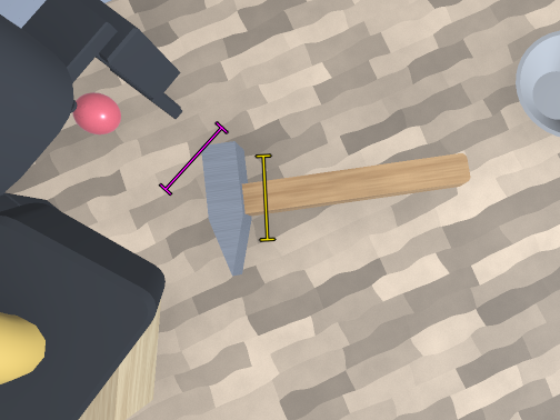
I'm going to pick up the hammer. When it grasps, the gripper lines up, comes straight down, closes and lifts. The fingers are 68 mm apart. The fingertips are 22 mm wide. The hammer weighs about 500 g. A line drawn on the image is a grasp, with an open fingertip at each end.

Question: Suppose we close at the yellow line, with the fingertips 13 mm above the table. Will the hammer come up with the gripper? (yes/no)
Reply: yes
